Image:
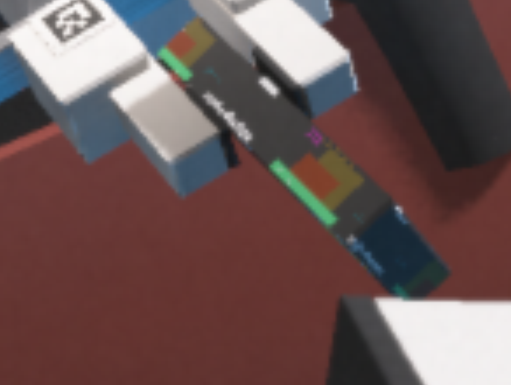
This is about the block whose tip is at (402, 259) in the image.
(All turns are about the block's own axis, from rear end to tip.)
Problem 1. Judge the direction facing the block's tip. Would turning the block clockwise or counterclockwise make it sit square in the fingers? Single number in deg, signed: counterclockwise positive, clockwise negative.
-16.1

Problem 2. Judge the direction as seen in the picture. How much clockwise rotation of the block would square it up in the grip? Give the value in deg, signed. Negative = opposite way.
+16.1

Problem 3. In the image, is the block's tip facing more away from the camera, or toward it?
toward

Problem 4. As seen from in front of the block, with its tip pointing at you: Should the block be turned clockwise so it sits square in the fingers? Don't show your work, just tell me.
yes

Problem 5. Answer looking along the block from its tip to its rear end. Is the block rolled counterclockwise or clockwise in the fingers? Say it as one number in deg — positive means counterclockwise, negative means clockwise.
+16.1
